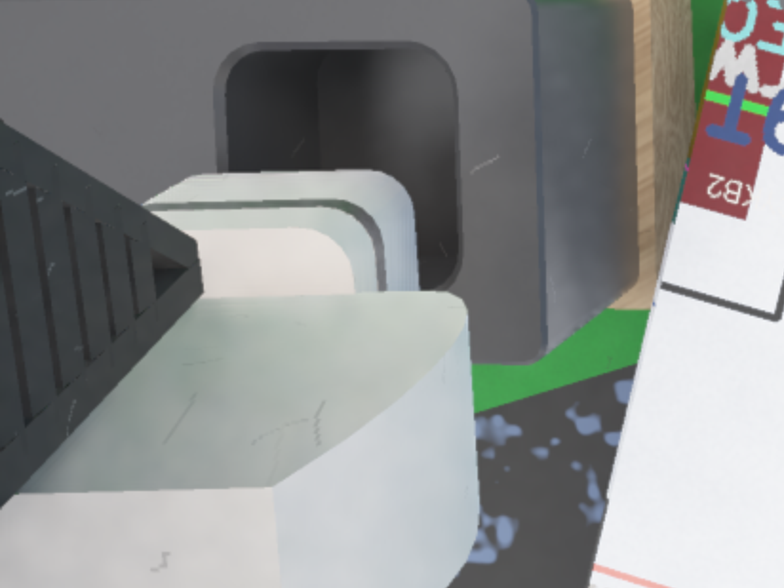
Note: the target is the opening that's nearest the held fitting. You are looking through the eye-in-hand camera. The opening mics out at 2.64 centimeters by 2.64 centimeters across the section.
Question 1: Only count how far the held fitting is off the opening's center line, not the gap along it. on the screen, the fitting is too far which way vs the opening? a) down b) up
a

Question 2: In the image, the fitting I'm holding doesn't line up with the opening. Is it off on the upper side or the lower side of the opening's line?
lower

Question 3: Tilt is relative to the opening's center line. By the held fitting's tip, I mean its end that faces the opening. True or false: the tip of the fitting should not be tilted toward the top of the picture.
True

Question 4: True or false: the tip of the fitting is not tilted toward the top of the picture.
False

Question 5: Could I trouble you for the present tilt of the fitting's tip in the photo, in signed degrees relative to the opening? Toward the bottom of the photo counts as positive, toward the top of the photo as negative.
-8°

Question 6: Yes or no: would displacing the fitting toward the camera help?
Yes

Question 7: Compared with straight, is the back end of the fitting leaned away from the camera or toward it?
Toward the camera

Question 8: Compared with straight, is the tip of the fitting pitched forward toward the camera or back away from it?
The tip is pitched back away from the camera.

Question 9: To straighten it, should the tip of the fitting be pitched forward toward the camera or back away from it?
The tip should be pitched forward toward the camera.
